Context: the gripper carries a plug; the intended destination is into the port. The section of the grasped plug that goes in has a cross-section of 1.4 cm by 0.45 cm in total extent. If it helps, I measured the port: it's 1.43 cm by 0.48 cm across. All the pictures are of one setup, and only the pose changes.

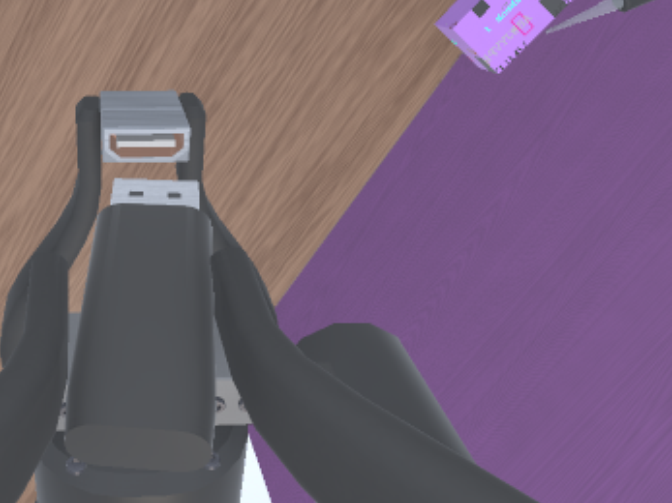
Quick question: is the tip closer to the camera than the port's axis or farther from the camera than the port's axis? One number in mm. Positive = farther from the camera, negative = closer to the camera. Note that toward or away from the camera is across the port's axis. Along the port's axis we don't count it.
0.0
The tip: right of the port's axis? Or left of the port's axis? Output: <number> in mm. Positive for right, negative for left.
0.0
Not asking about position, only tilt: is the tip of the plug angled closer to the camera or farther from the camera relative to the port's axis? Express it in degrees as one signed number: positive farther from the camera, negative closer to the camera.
-10
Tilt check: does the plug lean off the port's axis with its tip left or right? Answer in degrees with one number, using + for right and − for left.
+10
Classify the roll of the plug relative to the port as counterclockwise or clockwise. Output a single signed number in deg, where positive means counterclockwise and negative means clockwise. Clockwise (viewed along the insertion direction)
+1
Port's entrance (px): (146, 145)

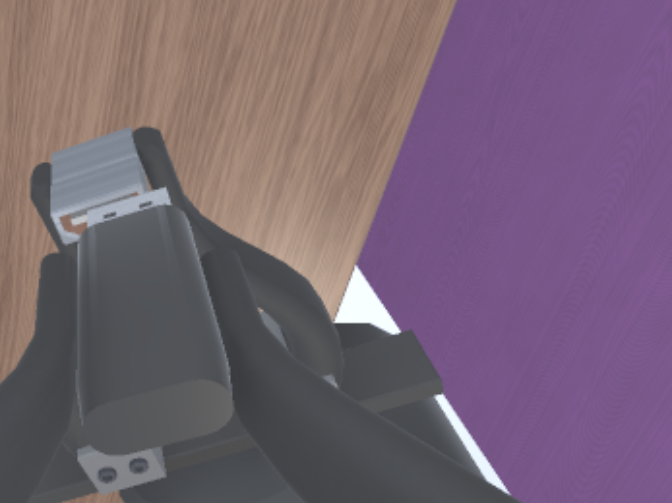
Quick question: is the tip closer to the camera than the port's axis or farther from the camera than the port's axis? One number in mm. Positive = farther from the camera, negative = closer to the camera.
-1.0
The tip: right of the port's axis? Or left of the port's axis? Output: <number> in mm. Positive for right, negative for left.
+4.8
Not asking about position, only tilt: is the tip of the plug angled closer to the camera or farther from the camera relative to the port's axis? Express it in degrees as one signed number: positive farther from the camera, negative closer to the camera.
+3
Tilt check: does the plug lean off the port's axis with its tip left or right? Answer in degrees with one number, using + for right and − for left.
+1
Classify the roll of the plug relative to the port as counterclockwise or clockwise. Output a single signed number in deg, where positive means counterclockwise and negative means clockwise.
-1
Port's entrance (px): (102, 215)

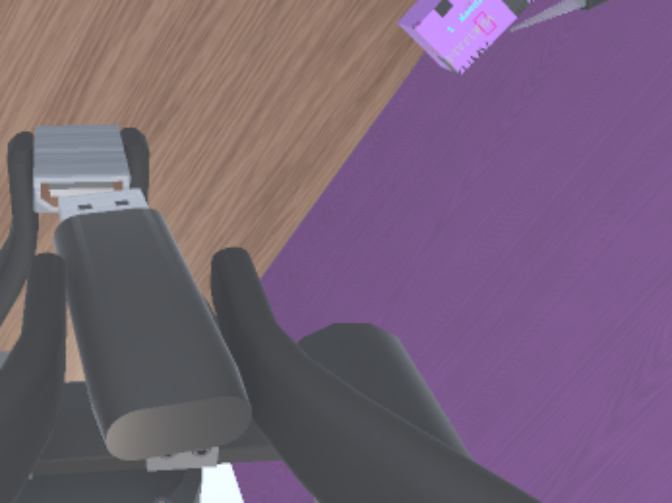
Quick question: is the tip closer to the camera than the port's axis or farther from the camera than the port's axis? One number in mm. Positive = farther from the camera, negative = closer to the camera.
-0.1
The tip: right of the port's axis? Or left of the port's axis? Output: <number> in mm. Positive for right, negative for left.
+2.7
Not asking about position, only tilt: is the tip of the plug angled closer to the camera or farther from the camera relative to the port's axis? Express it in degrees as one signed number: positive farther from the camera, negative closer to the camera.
-4
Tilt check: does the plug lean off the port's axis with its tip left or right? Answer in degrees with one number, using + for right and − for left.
-7
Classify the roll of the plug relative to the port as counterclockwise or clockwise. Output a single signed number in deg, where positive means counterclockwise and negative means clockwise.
+2
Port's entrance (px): (82, 194)

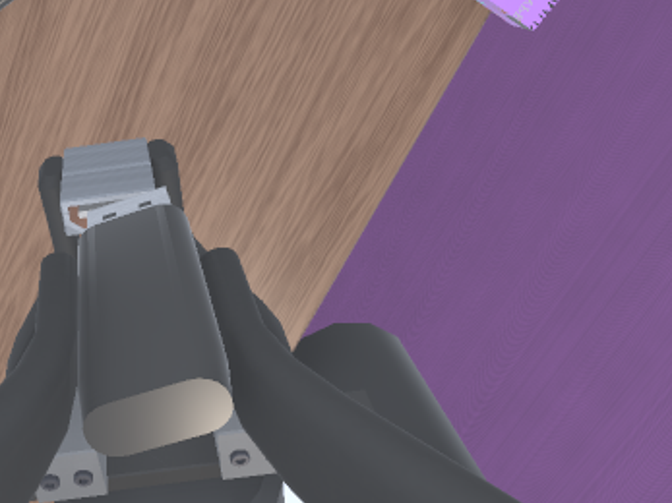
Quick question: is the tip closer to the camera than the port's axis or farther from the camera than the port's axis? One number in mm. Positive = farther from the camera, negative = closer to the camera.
-2.0
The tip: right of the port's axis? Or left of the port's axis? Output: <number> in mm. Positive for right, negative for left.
+3.5
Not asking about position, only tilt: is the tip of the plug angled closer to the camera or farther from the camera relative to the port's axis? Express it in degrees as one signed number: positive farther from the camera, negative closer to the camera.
0
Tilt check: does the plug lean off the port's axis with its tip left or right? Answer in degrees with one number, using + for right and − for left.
-1
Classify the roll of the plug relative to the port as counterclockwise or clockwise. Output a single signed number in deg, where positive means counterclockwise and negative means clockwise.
+12
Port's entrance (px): (110, 213)

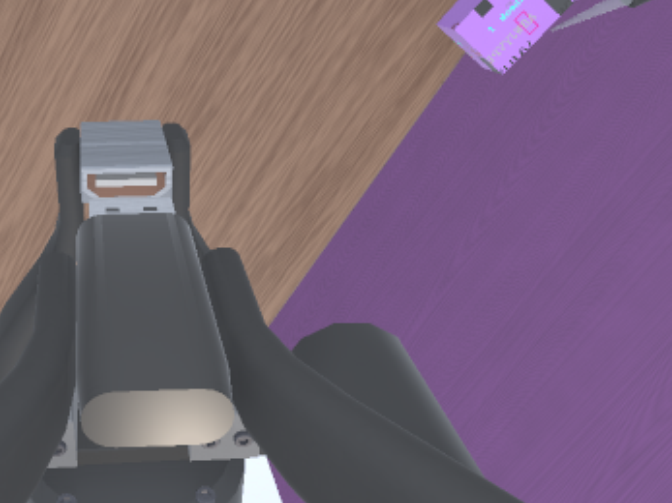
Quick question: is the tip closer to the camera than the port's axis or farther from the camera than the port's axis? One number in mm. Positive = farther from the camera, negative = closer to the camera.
0.0
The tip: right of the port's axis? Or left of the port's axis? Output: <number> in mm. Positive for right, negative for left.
0.0
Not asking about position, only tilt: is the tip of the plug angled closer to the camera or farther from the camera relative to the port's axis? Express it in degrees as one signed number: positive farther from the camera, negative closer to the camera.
0
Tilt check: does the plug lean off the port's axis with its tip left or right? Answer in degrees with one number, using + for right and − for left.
0
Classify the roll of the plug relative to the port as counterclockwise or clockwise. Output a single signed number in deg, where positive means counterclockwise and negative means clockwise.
0
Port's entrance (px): (126, 184)

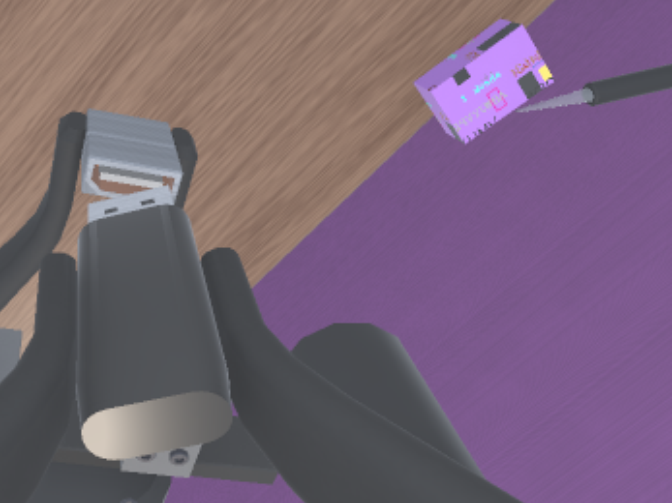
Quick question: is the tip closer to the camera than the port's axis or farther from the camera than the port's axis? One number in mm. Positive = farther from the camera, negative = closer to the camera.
+1.8
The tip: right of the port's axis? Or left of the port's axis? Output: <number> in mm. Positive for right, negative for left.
-0.7
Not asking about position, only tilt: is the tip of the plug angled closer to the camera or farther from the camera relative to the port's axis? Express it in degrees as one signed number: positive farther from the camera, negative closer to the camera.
-1
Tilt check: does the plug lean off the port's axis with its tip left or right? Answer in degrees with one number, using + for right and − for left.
0
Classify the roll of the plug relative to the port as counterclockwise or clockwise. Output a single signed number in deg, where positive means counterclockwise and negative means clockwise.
+26
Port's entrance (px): (131, 183)
